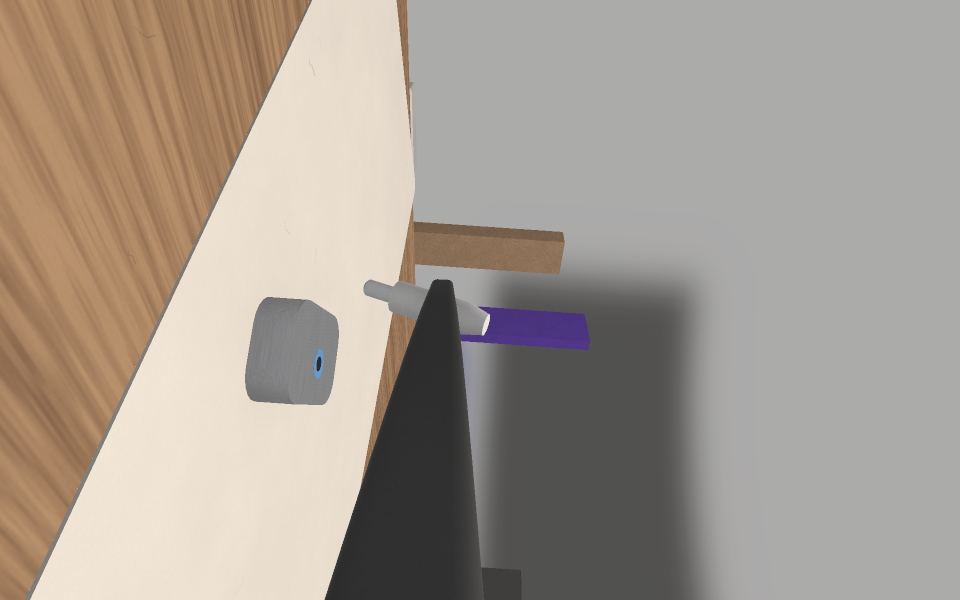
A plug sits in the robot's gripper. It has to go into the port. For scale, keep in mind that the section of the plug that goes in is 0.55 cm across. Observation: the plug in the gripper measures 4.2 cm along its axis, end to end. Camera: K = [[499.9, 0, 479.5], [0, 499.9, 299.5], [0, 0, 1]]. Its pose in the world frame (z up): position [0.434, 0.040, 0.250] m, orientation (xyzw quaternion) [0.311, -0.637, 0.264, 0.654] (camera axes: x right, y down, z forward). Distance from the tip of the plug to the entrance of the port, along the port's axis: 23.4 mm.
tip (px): (366, 286)
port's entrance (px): (318, 363)
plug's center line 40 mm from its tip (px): (479, 322)
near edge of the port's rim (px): (316, 364)
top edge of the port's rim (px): (319, 356)
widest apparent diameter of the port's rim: 15 px
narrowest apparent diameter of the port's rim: 5 px
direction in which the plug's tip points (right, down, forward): [-0.93, -0.28, 0.23]
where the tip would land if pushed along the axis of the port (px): (295, 281)

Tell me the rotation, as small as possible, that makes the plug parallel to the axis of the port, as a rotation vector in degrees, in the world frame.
[18, 1, 0]

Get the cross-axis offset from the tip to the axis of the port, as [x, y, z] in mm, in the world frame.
[-43.0, -1.6, 0.0]

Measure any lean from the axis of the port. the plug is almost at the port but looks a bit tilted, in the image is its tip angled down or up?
its tip is angled up.

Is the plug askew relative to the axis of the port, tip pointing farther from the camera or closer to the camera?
farther

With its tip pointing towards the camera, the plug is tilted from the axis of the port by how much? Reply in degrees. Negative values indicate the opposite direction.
-12

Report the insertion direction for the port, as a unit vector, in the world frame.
[0.00, 0.00, -1.00]

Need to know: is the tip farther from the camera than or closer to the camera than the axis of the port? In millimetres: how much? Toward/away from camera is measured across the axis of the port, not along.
closer, 32.3 mm

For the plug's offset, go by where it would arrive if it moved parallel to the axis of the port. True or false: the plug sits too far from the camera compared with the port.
False

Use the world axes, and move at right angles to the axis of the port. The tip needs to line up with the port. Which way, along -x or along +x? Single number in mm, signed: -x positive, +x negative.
43.0

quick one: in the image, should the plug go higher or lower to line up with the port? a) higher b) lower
b

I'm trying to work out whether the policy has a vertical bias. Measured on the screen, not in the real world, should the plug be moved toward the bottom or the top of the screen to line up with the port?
Bottom
